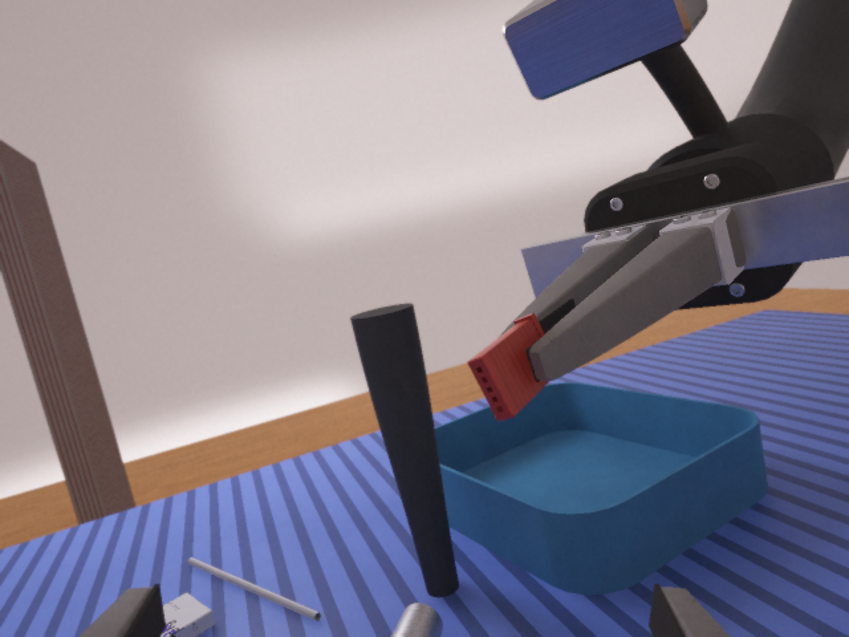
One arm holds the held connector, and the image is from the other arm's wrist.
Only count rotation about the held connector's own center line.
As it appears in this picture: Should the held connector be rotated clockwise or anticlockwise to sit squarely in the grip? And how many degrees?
Clockwise, 11°
